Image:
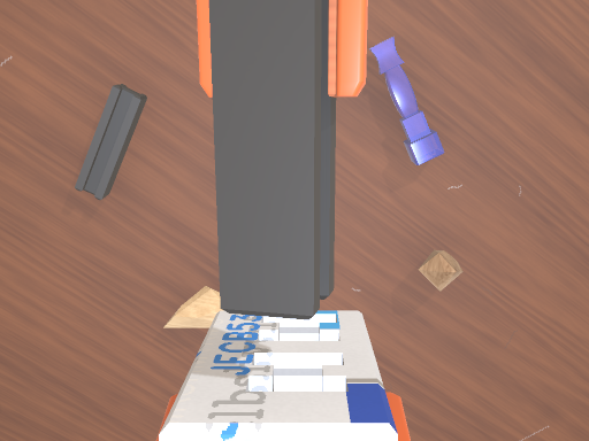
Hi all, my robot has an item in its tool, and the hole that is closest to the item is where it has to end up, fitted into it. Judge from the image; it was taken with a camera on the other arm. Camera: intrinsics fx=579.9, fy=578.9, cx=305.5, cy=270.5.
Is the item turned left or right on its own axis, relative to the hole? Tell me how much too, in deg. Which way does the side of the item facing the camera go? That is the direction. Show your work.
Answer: Across its tip, its midline runs from (243, 301) to (318, 307)
Matched to the hole, that would run from (241, 304) to (319, 304)
So it's rolled about 14° left
Answer: 14 degrees left

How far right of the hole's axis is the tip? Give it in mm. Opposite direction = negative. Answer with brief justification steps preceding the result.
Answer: Tip at (280, 304), hole at (297, 370)
Gap along the axis ≈ 14.2 mm
Pushed straight in, it lands at (281, 382)
Its miss has a component of 16.5 px left
Scale that way ≈ 5.64 px/mm
Offset = 16.5 / 5.64 = 2.9 mm
Answer: -2.9

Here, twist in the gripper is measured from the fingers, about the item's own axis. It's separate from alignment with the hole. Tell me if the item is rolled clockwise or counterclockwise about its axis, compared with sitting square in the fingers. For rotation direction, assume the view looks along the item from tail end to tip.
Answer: clockwise

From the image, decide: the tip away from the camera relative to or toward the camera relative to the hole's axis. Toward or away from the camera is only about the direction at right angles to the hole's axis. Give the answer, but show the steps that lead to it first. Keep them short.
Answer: Tip at (280, 304), hole at (297, 370)
Gap along the axis ≈ 14.2 mm
Pushed straight in, it lands at (281, 382)
Its miss has a component of 11.8 px toward the camera
Scale that way ≈ 2.37 px/mm
Offset = 11.8 / 2.37 = 5.0 mm
Answer: toward

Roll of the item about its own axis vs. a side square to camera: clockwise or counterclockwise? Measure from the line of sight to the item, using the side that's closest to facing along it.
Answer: clockwise
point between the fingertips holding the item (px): (282, 97)
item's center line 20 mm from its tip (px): (278, 184)
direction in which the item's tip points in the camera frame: [0.00, 0.97, 0.24]
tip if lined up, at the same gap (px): (297, 295)
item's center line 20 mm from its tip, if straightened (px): (278, 184)
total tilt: 0 degrees
